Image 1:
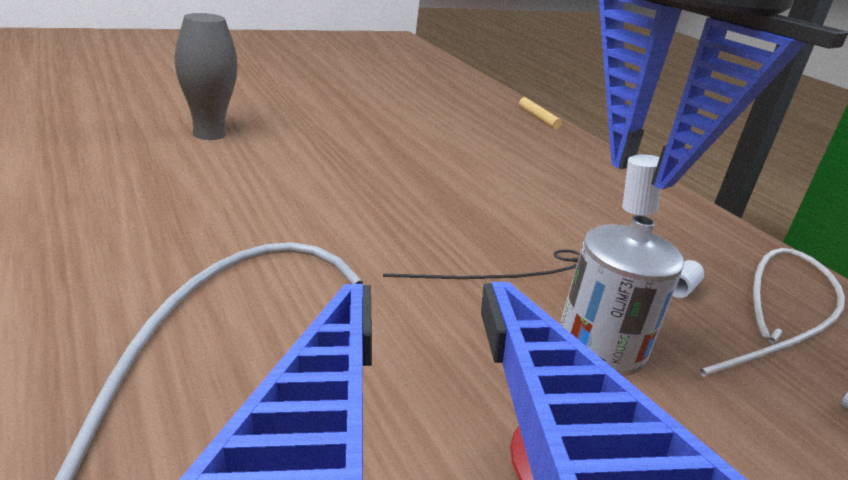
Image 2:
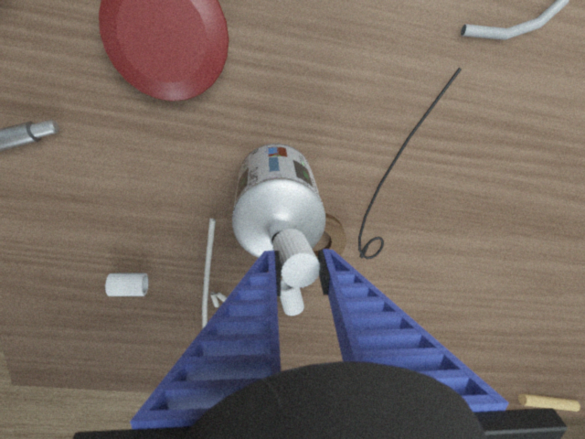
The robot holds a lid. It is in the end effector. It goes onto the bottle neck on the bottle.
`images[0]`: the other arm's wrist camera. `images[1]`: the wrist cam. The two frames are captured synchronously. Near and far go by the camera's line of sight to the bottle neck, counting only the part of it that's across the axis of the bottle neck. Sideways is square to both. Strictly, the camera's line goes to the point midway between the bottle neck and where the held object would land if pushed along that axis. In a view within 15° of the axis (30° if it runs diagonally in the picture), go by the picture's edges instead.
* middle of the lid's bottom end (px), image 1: [639, 208]
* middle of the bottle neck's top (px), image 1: [643, 220]
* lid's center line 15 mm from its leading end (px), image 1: [643, 180]
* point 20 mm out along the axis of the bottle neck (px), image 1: [656, 184]
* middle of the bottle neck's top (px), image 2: [280, 239]
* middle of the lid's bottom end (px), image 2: [289, 244]
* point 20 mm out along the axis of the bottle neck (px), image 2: [282, 262]
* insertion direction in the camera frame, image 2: [-0.07, -0.48, 0.87]
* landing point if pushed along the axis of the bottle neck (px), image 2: [288, 239]
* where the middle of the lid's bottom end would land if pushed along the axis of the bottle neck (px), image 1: [637, 216]
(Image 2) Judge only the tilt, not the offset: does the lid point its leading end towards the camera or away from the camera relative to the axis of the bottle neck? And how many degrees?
5 deg away
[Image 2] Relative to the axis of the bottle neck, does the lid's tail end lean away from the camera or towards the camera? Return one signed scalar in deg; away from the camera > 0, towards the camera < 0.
-5
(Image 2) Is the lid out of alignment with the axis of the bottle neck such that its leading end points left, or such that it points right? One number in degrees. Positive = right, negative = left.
-8
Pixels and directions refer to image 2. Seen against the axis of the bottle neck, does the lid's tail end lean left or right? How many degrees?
8 deg right
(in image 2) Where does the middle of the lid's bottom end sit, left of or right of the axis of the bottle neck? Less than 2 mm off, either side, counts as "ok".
right
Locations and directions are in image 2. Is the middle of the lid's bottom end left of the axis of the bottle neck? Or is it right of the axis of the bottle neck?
right
